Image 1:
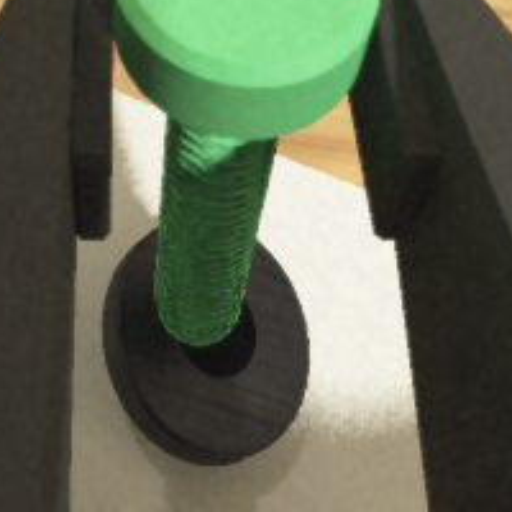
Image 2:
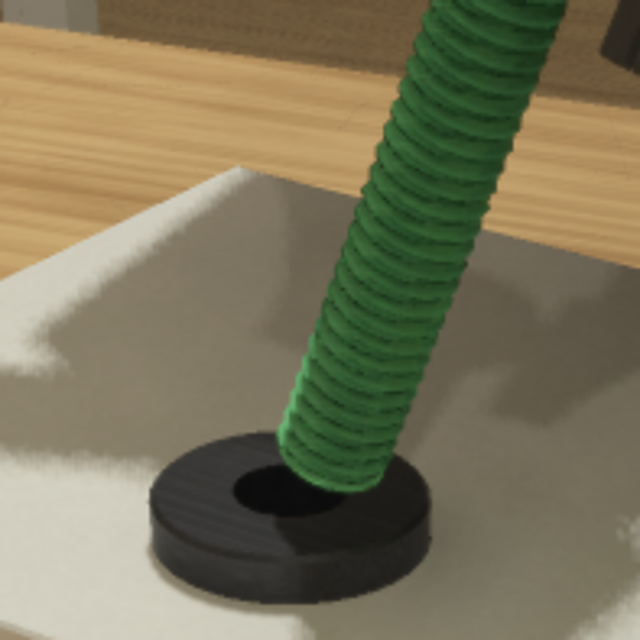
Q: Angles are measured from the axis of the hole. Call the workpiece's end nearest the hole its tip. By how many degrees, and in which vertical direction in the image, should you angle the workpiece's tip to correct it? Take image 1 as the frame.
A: 3.3° up
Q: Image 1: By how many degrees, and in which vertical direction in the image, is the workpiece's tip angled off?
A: 3.3° down
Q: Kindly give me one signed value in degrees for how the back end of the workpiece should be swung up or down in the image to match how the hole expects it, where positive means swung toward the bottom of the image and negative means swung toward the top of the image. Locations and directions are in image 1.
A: +3.3°
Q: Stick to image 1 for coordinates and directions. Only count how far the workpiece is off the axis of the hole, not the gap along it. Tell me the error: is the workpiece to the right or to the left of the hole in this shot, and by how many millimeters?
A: To the left, 3 millimeters
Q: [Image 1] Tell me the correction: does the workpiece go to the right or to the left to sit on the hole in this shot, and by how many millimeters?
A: To the right, 3 millimeters
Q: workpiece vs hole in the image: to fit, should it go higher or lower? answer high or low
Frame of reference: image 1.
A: low
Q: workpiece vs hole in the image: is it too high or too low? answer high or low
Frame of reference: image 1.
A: high
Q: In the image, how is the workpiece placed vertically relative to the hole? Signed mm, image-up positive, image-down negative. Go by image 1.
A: +1 mm
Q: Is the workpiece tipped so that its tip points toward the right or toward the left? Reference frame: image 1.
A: Its tip points toward the right.
